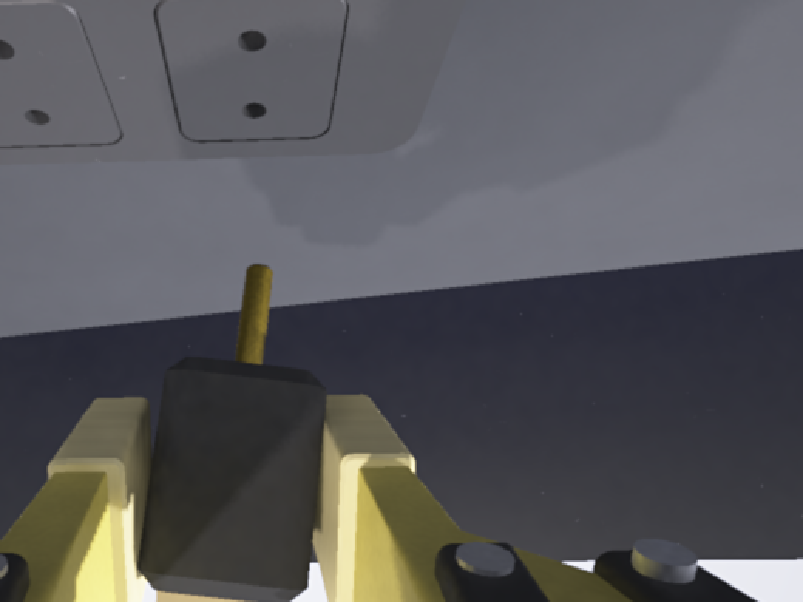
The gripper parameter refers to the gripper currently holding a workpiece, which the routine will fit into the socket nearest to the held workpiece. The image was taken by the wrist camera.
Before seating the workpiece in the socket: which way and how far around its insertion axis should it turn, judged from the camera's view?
counterclockwise 3°
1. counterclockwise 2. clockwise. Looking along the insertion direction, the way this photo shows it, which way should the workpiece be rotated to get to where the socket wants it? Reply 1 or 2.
1
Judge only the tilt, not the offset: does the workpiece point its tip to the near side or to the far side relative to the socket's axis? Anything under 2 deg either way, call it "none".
Near side
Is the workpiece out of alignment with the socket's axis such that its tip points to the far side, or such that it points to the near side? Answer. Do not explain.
Near side
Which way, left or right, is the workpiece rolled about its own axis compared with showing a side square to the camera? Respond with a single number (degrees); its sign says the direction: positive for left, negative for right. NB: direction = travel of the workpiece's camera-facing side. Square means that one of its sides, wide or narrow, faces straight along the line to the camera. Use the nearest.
0
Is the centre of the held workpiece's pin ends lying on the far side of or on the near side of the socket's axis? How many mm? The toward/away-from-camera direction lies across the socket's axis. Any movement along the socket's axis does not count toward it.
1.4 mm to the far side
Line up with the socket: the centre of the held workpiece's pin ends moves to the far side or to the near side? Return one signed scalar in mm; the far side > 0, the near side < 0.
-1.4
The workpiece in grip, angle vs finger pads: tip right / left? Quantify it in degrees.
8 deg right
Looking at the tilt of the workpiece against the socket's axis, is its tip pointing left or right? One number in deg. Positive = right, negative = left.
8
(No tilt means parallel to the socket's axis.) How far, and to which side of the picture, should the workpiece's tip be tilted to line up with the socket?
8° to the left
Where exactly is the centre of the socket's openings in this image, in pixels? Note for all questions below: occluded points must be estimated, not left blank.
[253, 78]
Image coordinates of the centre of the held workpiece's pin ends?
[257, 286]
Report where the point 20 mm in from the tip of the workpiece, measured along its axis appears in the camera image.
[244, 399]
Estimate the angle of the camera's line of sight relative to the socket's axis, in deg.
52
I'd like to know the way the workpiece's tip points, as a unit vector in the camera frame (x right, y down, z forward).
[0.12, -0.98, 0.18]
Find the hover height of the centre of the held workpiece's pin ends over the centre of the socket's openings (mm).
40.7
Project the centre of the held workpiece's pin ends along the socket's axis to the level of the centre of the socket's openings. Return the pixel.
[252, 83]
